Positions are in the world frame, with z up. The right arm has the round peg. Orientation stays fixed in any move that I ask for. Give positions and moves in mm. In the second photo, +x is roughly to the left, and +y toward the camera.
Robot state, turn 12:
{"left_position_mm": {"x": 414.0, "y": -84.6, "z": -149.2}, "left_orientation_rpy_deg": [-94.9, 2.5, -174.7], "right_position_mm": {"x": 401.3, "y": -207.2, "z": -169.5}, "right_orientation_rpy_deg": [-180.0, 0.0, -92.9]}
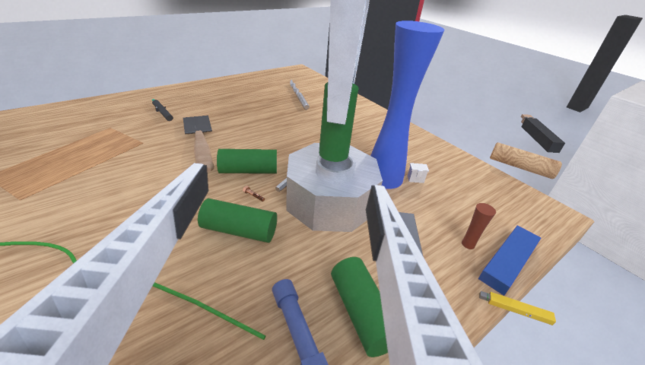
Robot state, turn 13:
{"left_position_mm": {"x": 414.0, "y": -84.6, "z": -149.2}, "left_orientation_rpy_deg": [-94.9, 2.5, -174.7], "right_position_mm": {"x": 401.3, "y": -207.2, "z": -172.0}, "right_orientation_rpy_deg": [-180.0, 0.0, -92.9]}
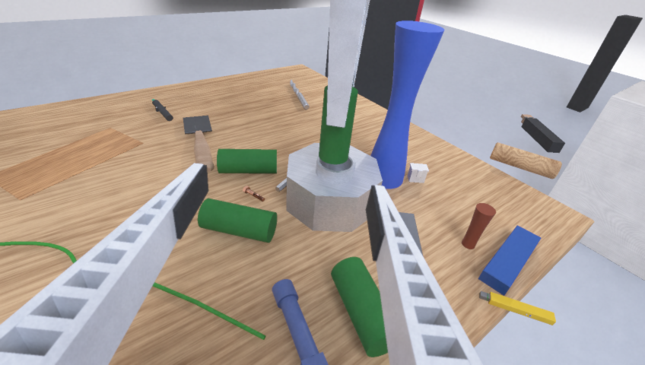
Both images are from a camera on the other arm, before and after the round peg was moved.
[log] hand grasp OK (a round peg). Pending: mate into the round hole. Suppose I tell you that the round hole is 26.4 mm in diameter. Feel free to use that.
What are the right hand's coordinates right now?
{"x": 401.3, "y": -207.2, "z": -172.0}
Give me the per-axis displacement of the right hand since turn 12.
{"x": 0.0, "y": 0.0, "z": -2.5}
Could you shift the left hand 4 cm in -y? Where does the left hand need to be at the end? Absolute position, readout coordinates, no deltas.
{"x": 414.0, "y": -124.6, "z": -149.2}
